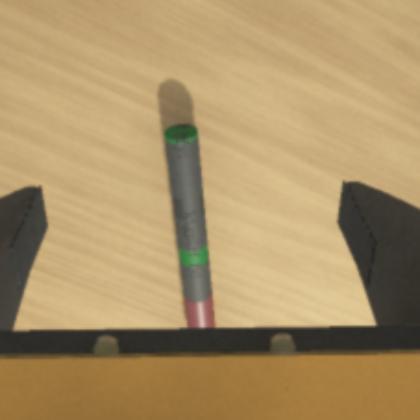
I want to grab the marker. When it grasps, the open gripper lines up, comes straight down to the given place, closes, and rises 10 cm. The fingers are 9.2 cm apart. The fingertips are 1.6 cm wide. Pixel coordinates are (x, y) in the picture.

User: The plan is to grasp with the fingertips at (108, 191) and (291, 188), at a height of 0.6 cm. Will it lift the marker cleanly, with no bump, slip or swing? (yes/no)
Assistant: yes
